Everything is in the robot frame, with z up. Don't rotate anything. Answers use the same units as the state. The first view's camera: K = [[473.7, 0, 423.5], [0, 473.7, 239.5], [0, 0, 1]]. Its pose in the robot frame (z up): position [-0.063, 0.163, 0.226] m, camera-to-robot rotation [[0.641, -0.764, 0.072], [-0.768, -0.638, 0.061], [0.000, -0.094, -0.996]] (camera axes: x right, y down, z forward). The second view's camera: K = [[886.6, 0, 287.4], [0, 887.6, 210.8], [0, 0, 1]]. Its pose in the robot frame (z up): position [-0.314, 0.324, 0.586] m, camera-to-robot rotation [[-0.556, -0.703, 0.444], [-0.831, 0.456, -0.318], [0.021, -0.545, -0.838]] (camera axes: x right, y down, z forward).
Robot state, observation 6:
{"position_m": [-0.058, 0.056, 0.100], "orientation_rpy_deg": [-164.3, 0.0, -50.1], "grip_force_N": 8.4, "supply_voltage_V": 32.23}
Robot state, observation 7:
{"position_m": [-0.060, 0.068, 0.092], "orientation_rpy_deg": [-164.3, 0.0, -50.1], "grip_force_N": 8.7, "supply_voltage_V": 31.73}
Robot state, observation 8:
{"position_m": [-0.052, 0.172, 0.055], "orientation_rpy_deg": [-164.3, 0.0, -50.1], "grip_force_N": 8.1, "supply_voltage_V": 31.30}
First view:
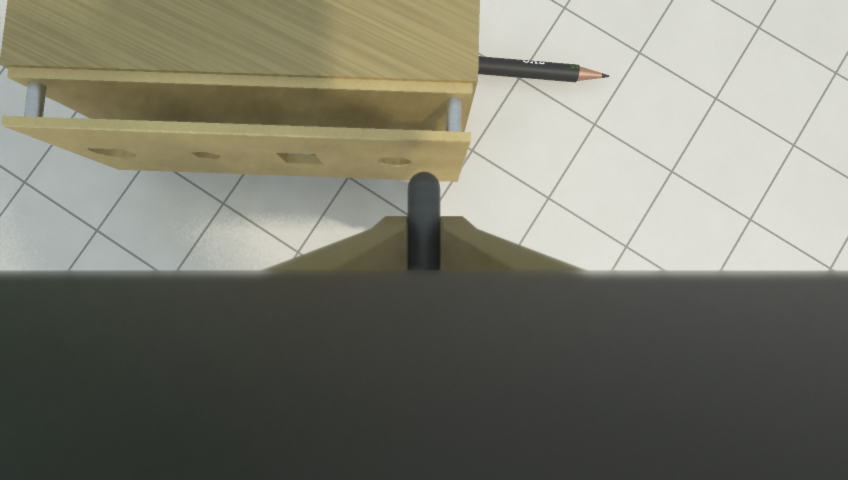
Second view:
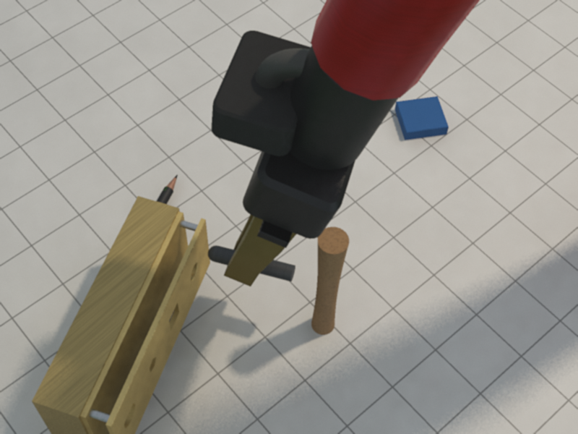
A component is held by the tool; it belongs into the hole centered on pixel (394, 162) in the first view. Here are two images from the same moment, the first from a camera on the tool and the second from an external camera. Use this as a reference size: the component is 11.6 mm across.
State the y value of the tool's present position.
0.172 m

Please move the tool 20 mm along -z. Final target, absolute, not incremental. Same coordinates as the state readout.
[-0.052, 0.172, 0.035]
